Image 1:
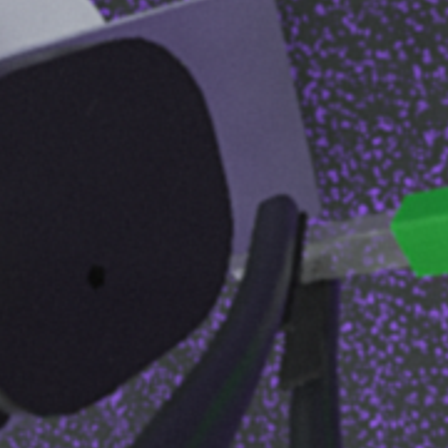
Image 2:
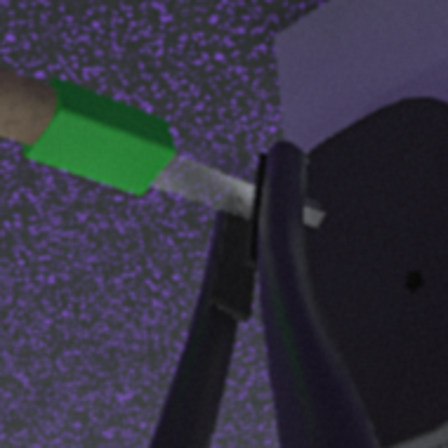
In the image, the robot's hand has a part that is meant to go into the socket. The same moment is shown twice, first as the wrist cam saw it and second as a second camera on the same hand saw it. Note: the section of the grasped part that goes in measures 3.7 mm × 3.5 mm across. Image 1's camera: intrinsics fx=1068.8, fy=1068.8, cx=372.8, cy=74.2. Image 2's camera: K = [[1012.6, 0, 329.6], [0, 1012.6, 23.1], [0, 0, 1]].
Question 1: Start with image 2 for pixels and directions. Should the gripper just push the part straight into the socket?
Not yet. Swing the part's tail end 5° toward the top of the picture and 5° nearer to the camera, pivoting on its tip. Roll it 17° clockwise, as seen from its tail end. Shift the part 2.3 mm toward the bottom of the picture and 2.1 mm nearer to the camera. Then guide it straight in.
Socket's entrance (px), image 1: (96, 277)
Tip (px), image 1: (237, 266)
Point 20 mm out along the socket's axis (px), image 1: (202, 275)
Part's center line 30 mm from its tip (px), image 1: (419, 234)
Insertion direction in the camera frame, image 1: [-0.86, 0.10, 0.49]
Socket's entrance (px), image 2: (414, 280)
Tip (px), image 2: (316, 215)
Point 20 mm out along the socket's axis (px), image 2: (334, 242)
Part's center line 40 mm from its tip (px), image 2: (81, 130)
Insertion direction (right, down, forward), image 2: [0.64, 0.44, 0.62]
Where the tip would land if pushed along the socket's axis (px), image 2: (411, 262)
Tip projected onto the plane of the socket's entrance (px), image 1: (110, 269)
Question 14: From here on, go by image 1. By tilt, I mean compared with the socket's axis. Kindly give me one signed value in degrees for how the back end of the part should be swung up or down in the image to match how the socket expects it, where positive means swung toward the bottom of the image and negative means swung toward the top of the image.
+7°
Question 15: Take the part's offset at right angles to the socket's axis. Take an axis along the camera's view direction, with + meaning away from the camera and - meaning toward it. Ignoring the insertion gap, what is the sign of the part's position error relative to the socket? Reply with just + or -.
+
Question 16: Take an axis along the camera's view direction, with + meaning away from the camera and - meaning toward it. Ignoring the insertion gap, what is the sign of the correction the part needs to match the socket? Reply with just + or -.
-
